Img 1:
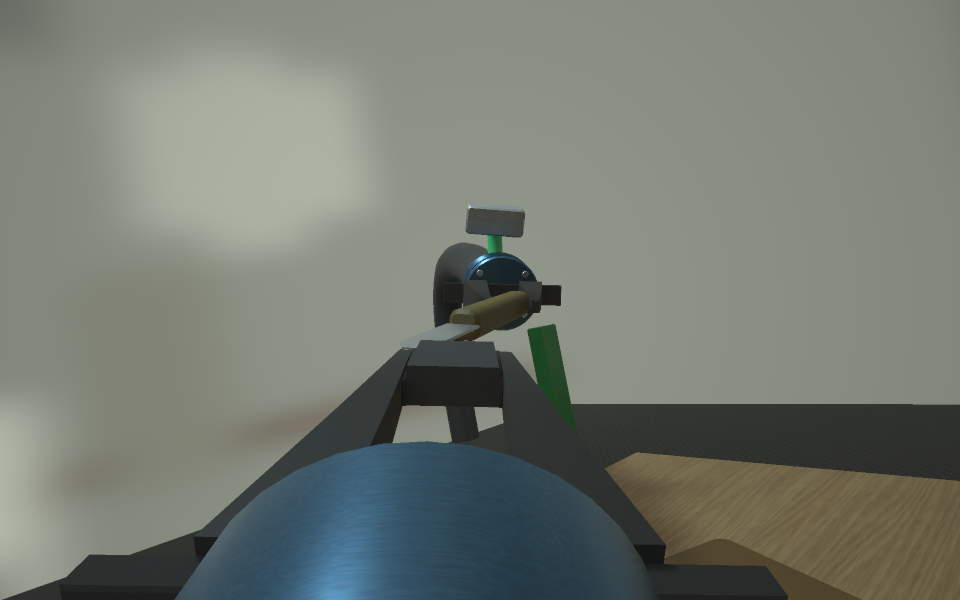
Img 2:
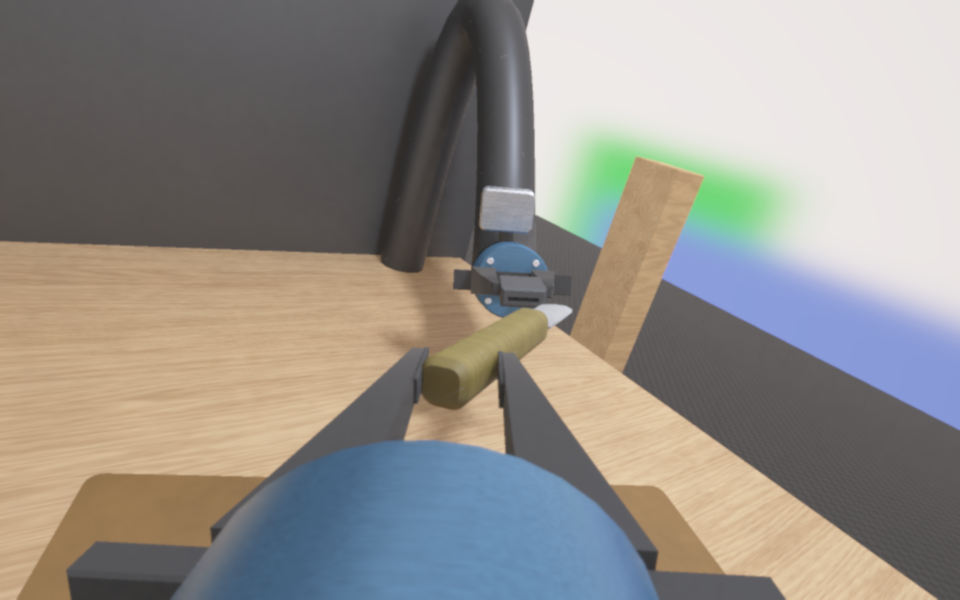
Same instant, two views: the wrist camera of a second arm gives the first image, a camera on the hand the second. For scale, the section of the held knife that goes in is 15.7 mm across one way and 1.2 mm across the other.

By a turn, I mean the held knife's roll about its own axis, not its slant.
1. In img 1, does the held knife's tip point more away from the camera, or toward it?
Toward

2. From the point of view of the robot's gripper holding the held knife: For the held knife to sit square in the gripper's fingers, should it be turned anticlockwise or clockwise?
Anticlockwise

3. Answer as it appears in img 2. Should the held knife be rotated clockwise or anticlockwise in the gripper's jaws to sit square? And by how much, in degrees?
Anticlockwise, 2 degrees

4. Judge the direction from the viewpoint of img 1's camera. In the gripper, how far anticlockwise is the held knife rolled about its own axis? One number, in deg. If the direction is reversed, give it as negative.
2

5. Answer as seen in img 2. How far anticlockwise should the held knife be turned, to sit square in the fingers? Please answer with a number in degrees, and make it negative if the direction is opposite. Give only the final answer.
2
